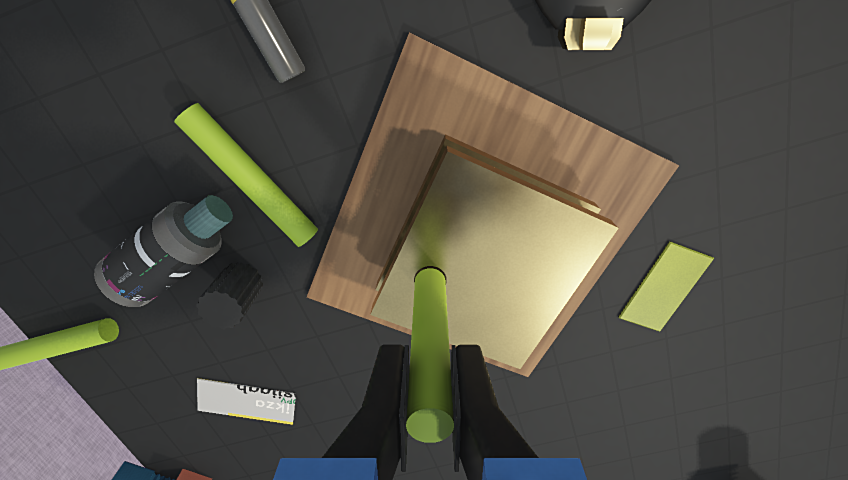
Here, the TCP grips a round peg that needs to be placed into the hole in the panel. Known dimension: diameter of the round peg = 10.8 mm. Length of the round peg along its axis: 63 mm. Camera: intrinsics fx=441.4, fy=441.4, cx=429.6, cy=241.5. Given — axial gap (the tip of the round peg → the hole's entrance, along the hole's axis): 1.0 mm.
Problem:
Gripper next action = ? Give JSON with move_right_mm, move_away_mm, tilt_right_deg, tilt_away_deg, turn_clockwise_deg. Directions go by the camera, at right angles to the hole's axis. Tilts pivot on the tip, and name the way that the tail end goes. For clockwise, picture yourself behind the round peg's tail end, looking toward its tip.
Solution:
{"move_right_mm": 0.1, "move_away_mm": 0.0, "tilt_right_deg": 0, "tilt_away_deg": 0, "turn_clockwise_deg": 0}
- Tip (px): (430, 281)
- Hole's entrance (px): (430, 280)
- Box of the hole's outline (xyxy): [413, 265, 446, 294]
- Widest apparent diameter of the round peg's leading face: 31 px
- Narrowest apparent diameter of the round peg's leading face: 26 px
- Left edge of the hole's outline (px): (413, 280)
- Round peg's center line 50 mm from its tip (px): (430, 384)
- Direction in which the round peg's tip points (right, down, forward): [0.00, -0.44, 0.90]
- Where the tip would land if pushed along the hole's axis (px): (430, 280)
